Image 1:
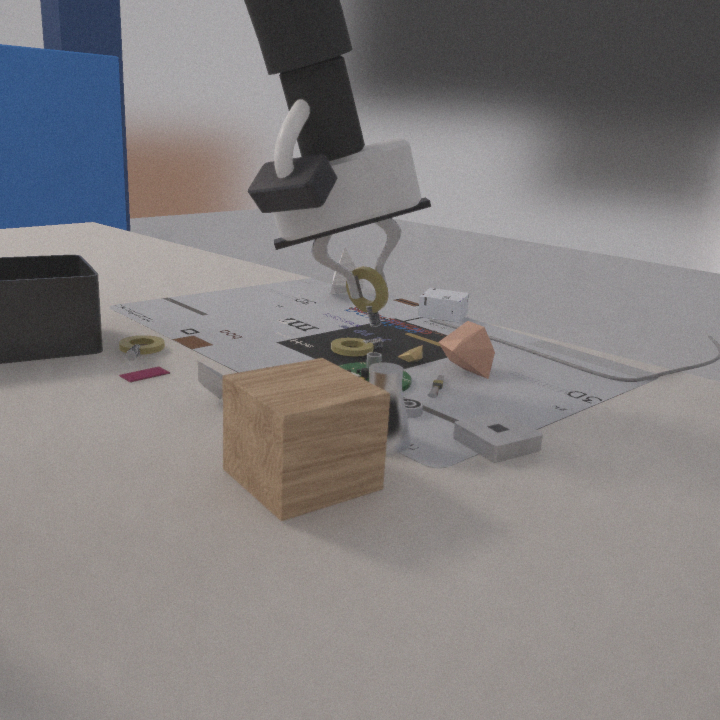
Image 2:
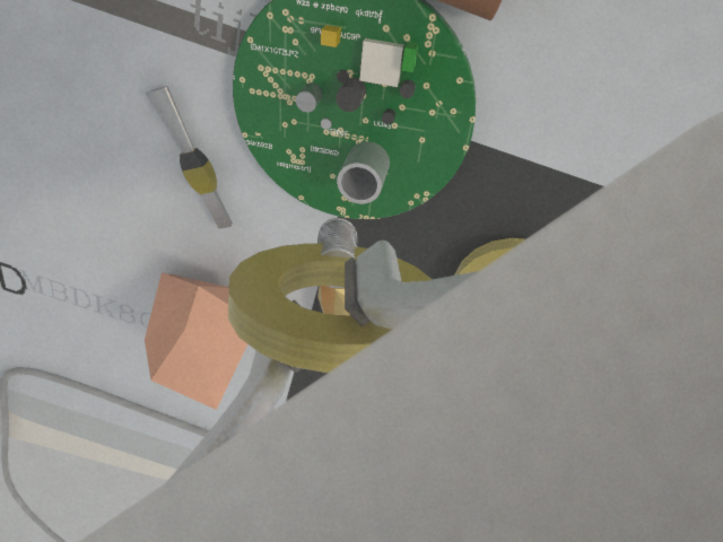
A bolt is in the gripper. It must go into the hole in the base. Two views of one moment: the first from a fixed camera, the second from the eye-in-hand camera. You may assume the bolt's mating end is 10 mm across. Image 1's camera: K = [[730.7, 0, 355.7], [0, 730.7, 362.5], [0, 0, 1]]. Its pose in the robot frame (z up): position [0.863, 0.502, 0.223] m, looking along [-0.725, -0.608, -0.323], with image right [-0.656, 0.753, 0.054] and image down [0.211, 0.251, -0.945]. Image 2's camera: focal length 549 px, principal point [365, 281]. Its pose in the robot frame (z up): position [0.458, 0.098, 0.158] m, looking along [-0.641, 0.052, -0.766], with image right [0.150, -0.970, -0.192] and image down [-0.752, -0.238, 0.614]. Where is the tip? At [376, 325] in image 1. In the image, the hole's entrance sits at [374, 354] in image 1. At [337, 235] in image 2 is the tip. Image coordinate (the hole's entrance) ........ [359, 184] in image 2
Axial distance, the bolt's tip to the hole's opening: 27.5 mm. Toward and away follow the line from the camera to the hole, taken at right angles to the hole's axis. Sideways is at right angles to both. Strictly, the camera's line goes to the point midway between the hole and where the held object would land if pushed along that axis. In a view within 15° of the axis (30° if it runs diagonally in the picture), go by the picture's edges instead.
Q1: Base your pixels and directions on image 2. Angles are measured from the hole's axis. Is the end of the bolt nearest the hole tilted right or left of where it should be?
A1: left

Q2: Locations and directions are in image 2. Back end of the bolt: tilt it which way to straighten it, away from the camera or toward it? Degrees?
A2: Away from the camera, 16°

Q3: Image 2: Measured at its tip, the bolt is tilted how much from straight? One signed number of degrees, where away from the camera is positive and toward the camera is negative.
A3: +16°

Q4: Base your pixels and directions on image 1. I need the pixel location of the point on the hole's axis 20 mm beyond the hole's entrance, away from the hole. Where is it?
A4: [375, 333]

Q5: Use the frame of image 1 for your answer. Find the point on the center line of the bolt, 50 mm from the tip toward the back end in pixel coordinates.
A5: [362, 271]

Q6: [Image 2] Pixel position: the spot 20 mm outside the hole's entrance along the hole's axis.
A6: [343, 220]

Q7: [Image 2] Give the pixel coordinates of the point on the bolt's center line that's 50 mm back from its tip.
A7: [334, 346]

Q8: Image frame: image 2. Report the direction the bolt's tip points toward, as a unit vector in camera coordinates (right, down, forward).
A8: [-0.03, -0.45, 0.89]

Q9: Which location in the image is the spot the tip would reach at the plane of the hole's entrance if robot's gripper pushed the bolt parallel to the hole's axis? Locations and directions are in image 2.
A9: [359, 183]

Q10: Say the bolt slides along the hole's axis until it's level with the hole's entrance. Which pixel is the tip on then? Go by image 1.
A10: [374, 354]

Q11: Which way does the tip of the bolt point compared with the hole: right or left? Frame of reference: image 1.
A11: Right

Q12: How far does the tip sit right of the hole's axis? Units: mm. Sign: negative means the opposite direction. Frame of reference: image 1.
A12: -0.2
